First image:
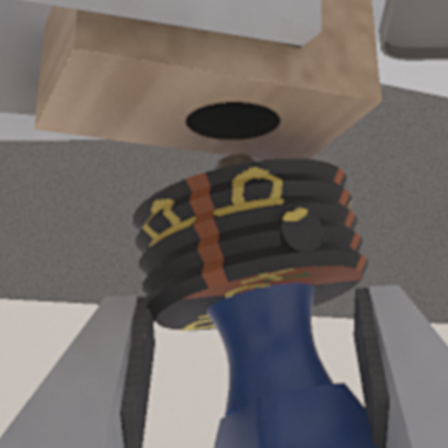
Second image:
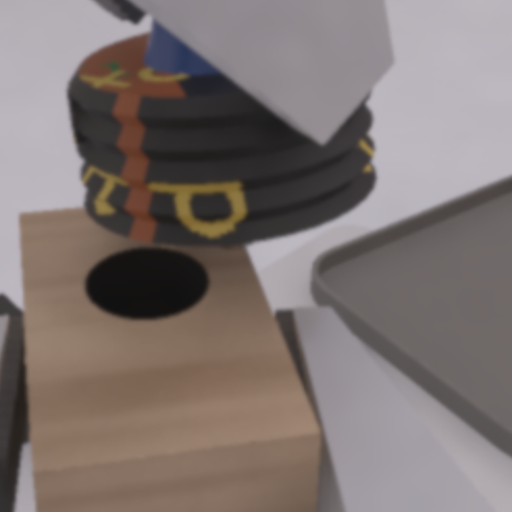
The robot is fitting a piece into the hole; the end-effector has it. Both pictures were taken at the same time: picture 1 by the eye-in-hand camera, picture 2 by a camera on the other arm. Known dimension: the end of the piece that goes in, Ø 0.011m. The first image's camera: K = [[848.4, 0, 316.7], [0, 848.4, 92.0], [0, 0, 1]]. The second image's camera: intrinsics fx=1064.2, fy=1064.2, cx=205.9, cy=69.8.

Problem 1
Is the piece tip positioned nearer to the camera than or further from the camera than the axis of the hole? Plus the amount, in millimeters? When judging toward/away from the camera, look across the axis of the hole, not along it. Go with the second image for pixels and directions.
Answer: 5.5 mm further

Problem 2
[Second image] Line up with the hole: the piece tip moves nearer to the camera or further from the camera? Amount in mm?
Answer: 5.5 mm nearer

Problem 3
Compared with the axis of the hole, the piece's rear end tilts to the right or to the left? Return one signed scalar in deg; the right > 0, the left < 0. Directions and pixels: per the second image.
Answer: -6

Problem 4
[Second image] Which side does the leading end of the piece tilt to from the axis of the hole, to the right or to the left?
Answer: right

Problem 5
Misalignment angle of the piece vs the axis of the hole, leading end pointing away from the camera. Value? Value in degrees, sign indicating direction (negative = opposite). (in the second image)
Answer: -8

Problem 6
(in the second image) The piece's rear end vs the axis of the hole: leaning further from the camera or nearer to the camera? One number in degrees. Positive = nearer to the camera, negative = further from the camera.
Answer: -8
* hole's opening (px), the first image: (233, 121)
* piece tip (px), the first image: (233, 161)
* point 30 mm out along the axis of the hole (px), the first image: (235, 358)
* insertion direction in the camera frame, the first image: [-0.05, -0.90, 0.44]
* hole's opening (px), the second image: (147, 281)
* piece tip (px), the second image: (235, 238)
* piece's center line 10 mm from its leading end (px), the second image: (226, 148)
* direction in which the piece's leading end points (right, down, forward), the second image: [0.10, 0.96, 0.27]
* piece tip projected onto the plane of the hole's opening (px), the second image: (234, 249)
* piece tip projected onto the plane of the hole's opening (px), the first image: (233, 152)
